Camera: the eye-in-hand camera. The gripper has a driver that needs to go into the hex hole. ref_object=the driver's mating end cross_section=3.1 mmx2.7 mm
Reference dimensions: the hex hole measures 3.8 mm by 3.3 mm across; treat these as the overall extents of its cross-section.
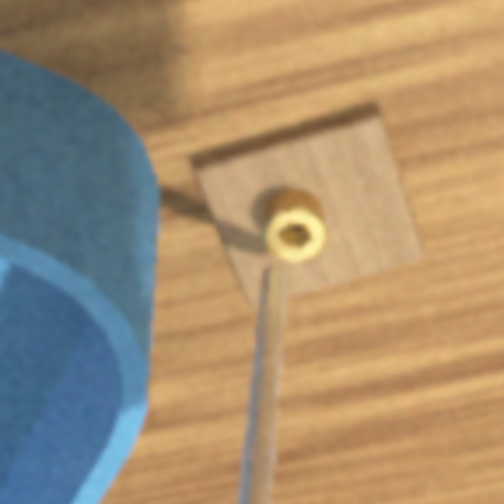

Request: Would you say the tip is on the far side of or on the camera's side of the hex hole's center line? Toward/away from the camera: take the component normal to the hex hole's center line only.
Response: Far side

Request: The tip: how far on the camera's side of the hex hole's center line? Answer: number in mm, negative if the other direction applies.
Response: -4.8

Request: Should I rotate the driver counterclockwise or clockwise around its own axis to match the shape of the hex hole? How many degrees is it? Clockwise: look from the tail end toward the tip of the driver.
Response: Unclear from this view: somewhere between 27 degrees clockwise and 10 degrees counterclockwise. I'd look again from closer, or from another side.

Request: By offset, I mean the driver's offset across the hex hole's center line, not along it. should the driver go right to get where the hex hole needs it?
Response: yes

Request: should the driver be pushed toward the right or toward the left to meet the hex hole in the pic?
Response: toward the right

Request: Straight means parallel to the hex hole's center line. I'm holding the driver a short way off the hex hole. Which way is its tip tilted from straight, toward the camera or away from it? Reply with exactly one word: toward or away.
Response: away

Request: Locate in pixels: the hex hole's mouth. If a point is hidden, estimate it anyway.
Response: (295,236)

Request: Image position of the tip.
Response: (275,273)

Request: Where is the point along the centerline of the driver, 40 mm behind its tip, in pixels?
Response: (256,480)

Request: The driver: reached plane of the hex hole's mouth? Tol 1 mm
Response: Yes

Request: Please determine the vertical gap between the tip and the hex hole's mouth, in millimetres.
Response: 0.3 mm

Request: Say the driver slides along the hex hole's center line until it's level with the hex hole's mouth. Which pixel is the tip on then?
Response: (275,271)

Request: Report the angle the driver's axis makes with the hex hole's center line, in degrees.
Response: 6 degrees
